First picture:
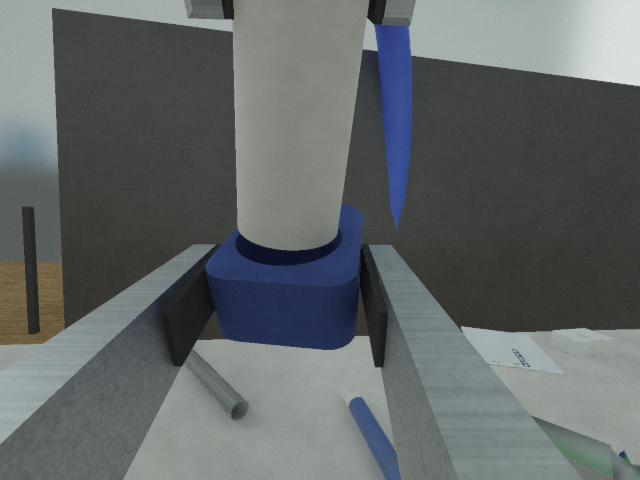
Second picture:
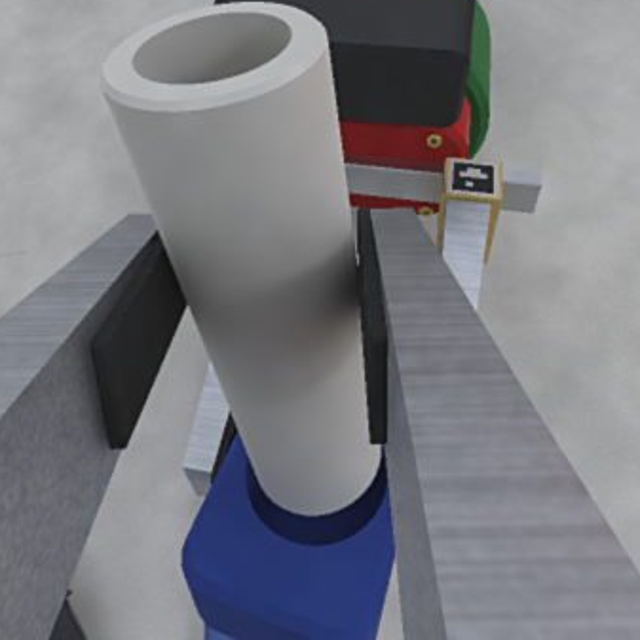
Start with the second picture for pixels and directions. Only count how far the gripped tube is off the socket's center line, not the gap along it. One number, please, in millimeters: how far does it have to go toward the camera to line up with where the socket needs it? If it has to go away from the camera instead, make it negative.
+2.1 mm
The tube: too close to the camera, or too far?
Too far
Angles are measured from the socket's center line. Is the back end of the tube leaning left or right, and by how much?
Left, 7°
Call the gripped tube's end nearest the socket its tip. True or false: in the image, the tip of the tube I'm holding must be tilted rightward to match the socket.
False
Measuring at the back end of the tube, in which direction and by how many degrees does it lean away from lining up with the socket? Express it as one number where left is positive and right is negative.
+7°
